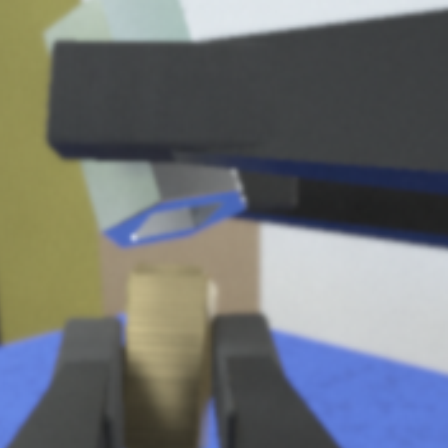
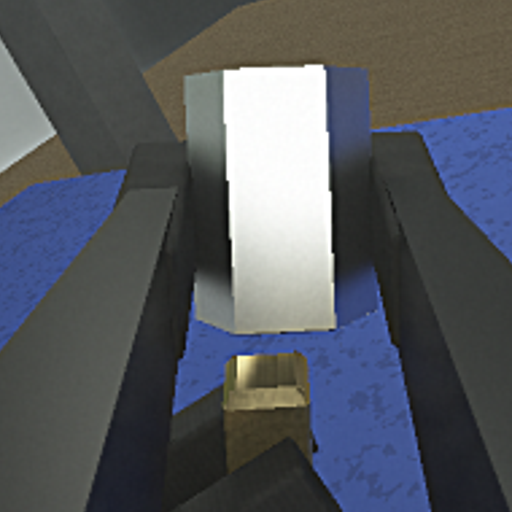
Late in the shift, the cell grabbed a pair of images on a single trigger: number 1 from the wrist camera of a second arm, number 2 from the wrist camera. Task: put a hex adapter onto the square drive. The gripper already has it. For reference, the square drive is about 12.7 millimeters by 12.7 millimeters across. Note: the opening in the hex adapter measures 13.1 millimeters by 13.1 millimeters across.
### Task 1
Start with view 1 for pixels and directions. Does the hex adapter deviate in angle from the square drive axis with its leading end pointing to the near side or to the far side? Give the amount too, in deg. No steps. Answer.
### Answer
3° to the near side
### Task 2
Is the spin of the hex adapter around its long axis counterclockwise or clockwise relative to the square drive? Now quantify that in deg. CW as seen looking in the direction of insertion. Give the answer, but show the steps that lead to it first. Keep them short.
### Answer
Across its leading end, its midline runs from (106, 233) to (243, 209)
Matched to the square drive, that would run from (106, 243) to (248, 198)
So it's rolled about 28° counterclockwise
Answer: 28° counterclockwise
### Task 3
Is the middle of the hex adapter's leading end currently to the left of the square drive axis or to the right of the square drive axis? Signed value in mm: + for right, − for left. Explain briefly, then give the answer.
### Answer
Leading end at (177, 220), square drive at (174, 269)
Gap along the axis ≈ 8.8 mm
Pushed straight on, it lands at (174, 272)
Its miss has a component of 0.3 px right
Scale that way ≈ 6.08 px/mm
Offset = 0.3 / 6.08 = 0.0 mm
Answer: 0.0
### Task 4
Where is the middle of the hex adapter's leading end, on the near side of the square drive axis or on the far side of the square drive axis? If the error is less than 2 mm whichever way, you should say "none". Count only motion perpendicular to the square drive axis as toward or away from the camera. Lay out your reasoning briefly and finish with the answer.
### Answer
View 1: leading end at (177, 220), square drive at (174, 269)
View 2: leading end at (287, 315), square drive at (266, 370)
Let g be the gap along the axis, d the offset away from view 1's camera, and s the offset to the right in view 1
s ≈ 0.0 mm
In view 1 it looks 8.1 mm out along the axis: 0.99 g - 0.16 d = 8.1
In view 2 it looks 3.6 mm across the axis (right is positive): 0.99 d + 0.14 s = 3.6
Solving: g = 8.8 mm, d = 3.6 mm
Answer: far side
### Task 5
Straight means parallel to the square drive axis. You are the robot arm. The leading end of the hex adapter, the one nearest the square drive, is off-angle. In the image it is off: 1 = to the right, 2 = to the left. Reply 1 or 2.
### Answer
1
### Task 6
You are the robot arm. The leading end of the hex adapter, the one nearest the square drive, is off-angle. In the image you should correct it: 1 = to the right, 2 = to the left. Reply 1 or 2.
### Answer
2
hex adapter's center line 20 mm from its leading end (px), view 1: (144, 111)
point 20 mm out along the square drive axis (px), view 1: (180, 149)
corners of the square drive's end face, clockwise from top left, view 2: (231, 353), (299, 349), (302, 389), (229, 394)
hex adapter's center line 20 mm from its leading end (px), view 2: (281, 180)
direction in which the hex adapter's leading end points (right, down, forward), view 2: [0.04, 1.00, 0.02]
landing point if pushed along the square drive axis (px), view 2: (289, 367)
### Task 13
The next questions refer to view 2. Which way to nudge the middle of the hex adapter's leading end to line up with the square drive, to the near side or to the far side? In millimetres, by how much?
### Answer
0.5 mm to the near side
